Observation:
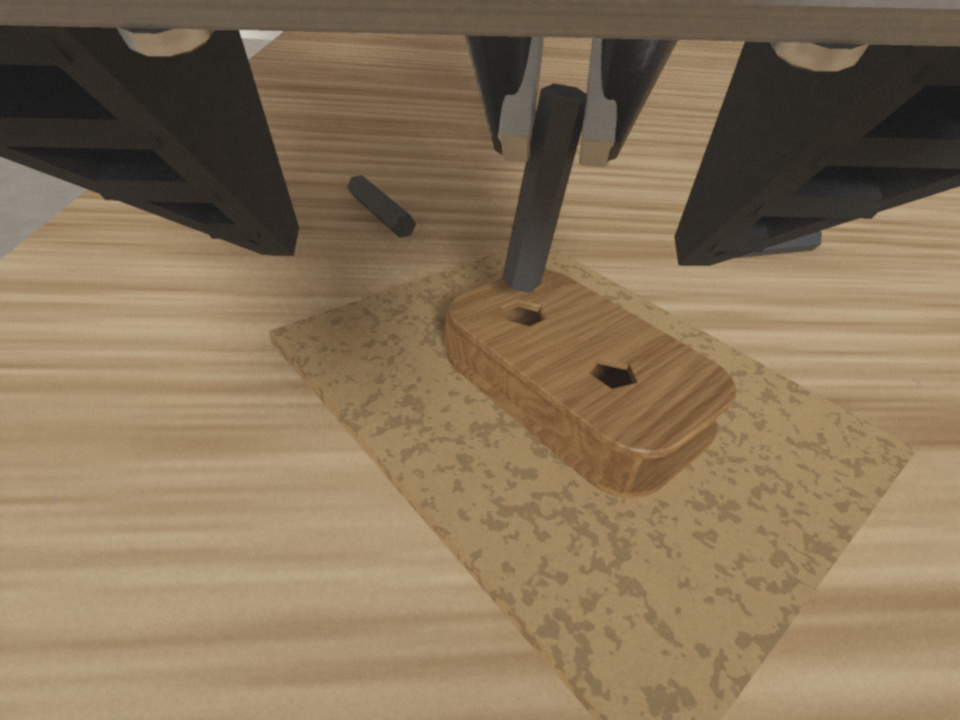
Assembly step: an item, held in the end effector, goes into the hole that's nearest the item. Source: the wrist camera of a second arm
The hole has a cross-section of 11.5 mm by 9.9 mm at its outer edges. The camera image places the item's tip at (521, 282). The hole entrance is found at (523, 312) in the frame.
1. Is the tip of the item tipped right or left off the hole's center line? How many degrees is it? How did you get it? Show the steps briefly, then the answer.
Tip at (521, 282)
30 mm back along its center line: (548, 166)
If it were straight, that would be at (538, 161)
The difference has a component of 10.9 px right
At about 4.69 px/mm, that's 10.9 / 4.69 = 2.3 mm
Its back end leans asin(2.3 / 30) = 4° that way, so its tip points left
Answer: 4° left

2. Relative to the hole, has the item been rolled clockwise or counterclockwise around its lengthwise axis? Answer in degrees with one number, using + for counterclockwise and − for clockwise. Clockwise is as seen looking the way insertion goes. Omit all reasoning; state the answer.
17

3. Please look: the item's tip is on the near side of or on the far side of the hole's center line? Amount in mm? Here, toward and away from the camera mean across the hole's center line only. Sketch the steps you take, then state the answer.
Tip at (521, 282), hole at (523, 312)
Gap along the axis ≈ 8.9 mm
Pushed straight in, it lands at (517, 311)
Its miss has a component of 0.6 px to the near side
Scale that way ≈ 2.11 px/mm
Offset = 0.6 / 2.11 = 0.3 mm
Answer: 0.3 mm to the near side

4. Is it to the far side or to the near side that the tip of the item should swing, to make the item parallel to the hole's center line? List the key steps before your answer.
Tip at (521, 282)
30 mm back along its center line: (548, 166)
If it were straight, that would be at (538, 161)
The difference has a component of 3.3 px to the near side
At about 1.57 px/mm, that's 3.3 / 1.57 = 2.1 mm
Its back end leans asin(2.1 / 30) = 4° that way, so its tip points to the far side
Answer: near side

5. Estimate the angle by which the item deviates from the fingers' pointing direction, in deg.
48

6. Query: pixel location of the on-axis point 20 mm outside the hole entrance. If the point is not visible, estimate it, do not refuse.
(534, 242)
